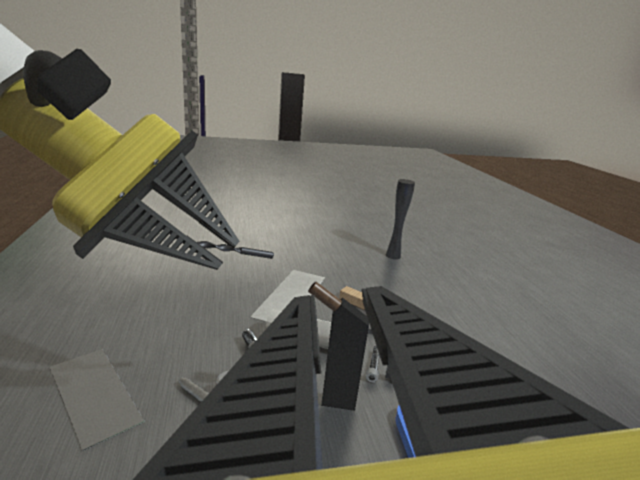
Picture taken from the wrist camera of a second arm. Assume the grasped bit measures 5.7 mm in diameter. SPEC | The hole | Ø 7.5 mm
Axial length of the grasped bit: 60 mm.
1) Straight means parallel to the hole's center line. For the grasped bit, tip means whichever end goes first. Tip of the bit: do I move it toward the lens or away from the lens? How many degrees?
Toward the lens, 15.0°

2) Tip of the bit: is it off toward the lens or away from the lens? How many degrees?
Away from the lens, 15.0°

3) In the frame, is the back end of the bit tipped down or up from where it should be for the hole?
down

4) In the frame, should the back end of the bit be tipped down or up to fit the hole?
up
